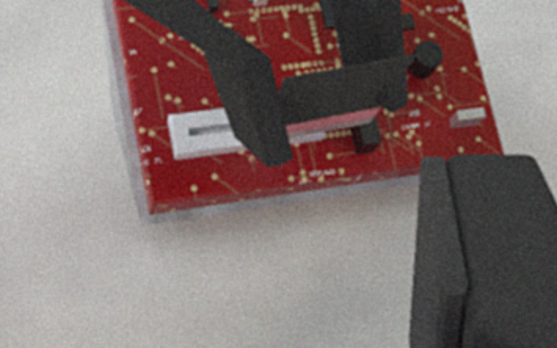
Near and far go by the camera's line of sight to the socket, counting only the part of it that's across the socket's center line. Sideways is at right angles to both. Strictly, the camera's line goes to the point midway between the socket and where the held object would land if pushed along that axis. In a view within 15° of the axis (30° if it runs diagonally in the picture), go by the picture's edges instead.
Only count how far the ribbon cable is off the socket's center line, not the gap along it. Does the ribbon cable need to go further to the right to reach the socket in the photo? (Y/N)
N
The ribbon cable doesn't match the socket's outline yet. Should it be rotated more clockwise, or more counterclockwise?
It should be rotated more clockwise.
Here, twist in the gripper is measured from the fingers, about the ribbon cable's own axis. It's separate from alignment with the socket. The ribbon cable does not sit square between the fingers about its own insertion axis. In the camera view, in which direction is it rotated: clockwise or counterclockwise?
Clockwise
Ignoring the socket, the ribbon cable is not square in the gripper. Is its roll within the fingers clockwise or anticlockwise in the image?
Clockwise
